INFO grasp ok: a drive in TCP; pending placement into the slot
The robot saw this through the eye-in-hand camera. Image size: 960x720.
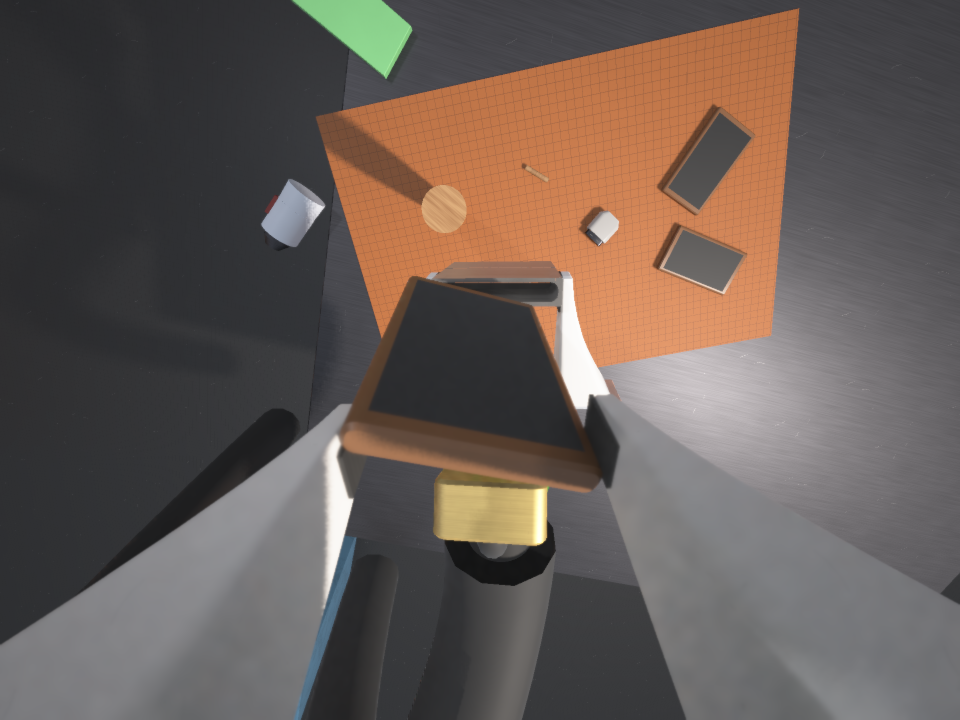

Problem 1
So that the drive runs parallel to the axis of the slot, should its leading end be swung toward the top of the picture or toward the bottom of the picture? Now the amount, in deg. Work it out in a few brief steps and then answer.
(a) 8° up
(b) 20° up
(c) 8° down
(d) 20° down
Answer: Leading end at (472, 298)
50 mm back along its center line: (473, 356)
If it were straight, that would be at (452, 334)
The difference has a component of 22.7 px toward the bottom of the picture
At about 3.19 px/mm, that's 22.7 / 3.19 = 7.1 mm
Its rear end leans asin(7.1 / 50) = 8° that way, so its leading end points toward the top of the picture
So: c
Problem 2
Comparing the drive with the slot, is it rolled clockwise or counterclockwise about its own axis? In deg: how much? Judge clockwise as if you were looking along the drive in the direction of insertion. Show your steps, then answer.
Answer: Across its leading end, its midline runs from (410, 283) to (530, 312)
Matched to the slot, that would run from (410, 300) to (533, 296)
So it's rolled about 17° clockwise
So: 17° clockwise
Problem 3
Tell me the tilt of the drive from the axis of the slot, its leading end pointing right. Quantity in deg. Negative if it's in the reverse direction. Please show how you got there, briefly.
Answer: Leading end at (472, 298)
50 mm back along its center line: (473, 356)
If it were straight, that would be at (452, 334)
The difference has a component of 20.8 px right
At about 3.35 px/mm, that's 20.8 / 3.35 = 6.2 mm
Its rear end leans asin(6.2 / 50) = 7° that way, so its leading end points left
So: -7
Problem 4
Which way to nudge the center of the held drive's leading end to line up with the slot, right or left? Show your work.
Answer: Leading end at (472, 298), slot at (495, 292)
Gap along the axis ≈ 13.6 mm
Pushed straight in, it lands at (475, 292)
Its miss has a component of 20.2 px left
Scale that way ≈ 2.22 px/mm
Offset = 20.2 / 2.22 = 9.1 mm
So: Right
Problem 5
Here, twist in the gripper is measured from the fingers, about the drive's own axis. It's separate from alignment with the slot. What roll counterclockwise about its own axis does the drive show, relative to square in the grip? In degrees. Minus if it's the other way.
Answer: -17
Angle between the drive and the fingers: 0°
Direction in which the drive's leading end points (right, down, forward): [-0.03, -0.49, 0.87]
